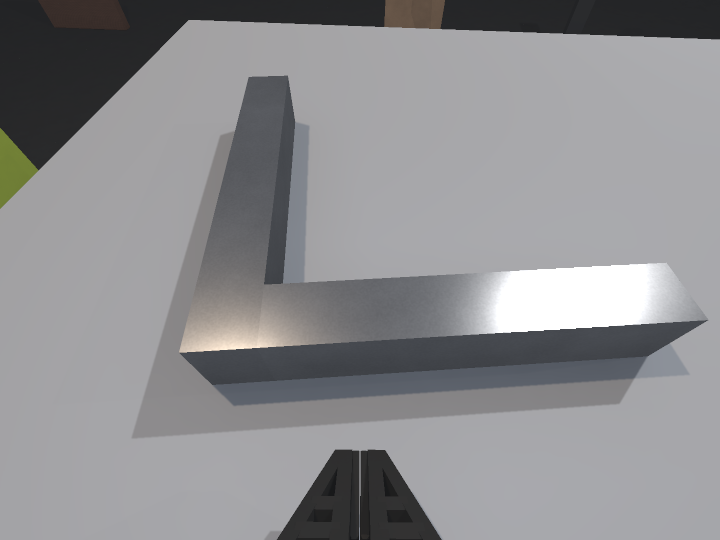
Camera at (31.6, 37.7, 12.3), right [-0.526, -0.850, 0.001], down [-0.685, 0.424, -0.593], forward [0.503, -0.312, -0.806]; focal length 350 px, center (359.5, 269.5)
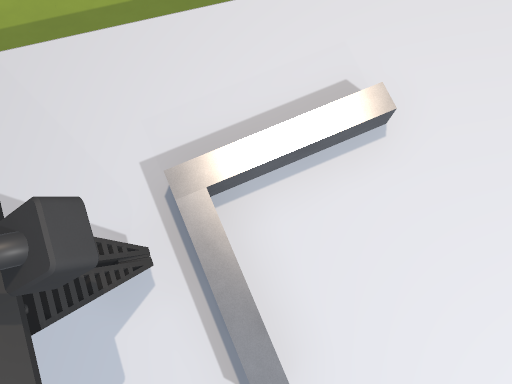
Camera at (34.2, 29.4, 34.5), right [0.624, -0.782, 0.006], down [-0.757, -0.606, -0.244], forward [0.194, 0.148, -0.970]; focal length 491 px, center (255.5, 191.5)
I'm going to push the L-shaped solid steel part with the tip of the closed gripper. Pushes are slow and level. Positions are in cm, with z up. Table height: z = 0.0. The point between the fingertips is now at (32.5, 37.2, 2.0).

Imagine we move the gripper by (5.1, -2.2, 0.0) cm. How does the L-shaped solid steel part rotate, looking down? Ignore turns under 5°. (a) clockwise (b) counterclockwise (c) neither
c

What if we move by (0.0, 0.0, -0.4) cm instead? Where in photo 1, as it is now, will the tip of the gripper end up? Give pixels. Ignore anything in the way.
(359, 479)

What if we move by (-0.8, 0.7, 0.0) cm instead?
(354, 528)

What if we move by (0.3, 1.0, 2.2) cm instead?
(309, 482)

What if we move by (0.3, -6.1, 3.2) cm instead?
(569, 293)
